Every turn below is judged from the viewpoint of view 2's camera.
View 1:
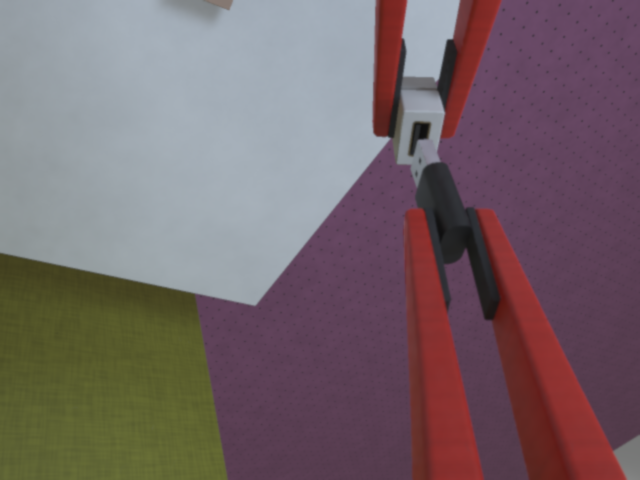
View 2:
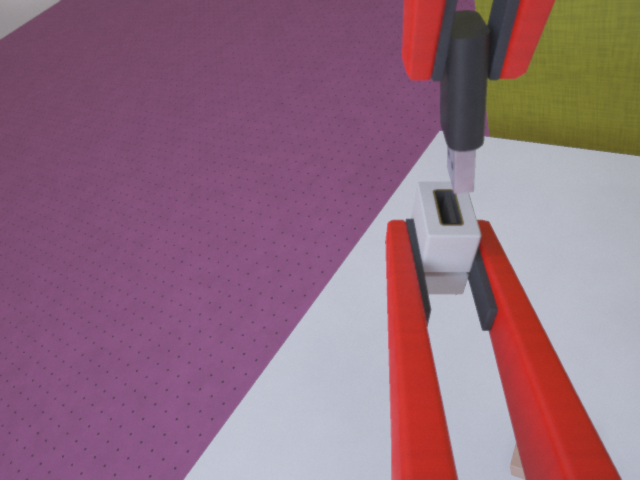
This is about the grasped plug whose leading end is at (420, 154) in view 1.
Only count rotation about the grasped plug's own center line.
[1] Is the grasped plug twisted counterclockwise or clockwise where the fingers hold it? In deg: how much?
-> Clockwise, 4 deg

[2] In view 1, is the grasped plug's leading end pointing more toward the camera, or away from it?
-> Away

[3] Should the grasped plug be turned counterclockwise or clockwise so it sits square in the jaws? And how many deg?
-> Counterclockwise, 4 deg
